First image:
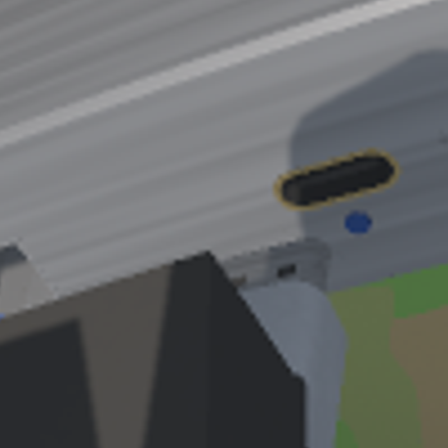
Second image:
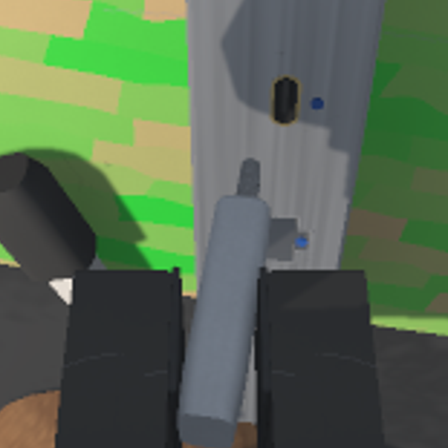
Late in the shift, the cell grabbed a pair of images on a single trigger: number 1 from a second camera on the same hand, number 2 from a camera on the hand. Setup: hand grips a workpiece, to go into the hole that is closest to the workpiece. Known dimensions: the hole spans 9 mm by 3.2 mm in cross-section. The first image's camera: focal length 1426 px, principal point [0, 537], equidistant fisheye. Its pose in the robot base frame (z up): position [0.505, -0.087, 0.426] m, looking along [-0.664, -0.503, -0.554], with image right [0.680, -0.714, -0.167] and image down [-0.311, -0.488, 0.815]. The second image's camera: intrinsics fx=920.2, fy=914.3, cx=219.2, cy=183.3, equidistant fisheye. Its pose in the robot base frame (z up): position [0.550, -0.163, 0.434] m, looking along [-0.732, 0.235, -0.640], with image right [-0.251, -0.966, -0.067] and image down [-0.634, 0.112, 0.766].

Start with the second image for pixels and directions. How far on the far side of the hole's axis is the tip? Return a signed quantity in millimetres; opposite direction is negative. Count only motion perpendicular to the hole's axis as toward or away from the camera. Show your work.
The second image: tip at [250, 176], hole at [285, 101]
The first image: tip at [274, 259], hole at [336, 180]
Let g be the gap along the axis, d the offset away from the second image's camera, and s the offset to the right in the second image
s ≈ -4.2 mm
In the second image it looks 10.2 mm out along the axis: 0.7 g + 0.71 d + 0.02 s = 10.2
In the first image it looks -4.2 mm across the axis (right is positive): -0.92 d + 0.39 s = -4.2
Solving: g = 11.9 mm, d = 2.8 mm
Final answer: +2.8

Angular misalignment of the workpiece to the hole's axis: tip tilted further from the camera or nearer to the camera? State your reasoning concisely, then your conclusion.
Tip at [250, 176]
30 mm back along its center line: [214, 379]
If it were straight, that would be at [238, 376]
The difference has a component of 5.3 px further from the camera
At about 4.03 px/mm, that's 5.3 / 4.03 = 1.3 mm
Its back end leans asin(1.3 / 30) = 2° that way, so its tip points nearer to the camera
Final answer: nearer
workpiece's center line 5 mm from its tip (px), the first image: [265, 307]
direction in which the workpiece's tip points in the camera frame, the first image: [0.25, -0.77, 0.59]
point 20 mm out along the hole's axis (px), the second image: [282, 214]
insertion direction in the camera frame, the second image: [0.07, -0.77, 0.64]
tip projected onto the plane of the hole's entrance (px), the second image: [254, 113]
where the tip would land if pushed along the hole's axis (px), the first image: [280, 150]
